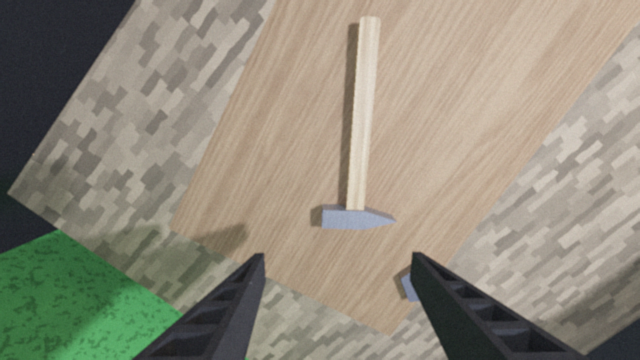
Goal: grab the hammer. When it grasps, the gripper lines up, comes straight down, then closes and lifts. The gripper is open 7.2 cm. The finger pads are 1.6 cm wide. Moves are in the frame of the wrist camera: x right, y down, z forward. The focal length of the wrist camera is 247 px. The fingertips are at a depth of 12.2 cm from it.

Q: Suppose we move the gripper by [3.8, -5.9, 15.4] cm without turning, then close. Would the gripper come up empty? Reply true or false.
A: false

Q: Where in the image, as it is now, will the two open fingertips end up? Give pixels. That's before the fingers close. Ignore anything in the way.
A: [329, 165] and [393, 165]
